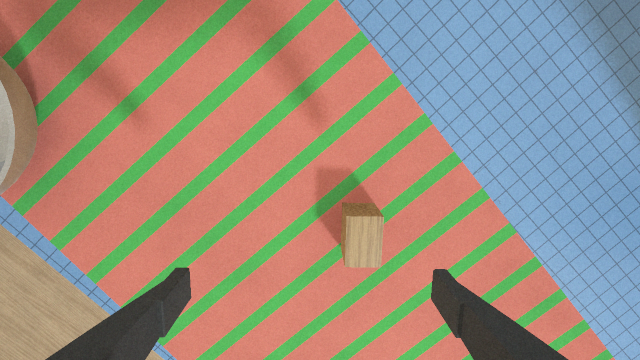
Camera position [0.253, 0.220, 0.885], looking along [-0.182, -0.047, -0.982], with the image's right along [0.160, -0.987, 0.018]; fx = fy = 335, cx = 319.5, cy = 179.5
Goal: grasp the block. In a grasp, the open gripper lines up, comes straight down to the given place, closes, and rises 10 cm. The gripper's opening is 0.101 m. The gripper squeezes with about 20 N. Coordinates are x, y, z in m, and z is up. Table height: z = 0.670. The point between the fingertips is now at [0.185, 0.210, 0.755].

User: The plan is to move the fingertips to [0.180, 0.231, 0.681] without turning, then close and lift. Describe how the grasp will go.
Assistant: A finger hits the block on the way in.
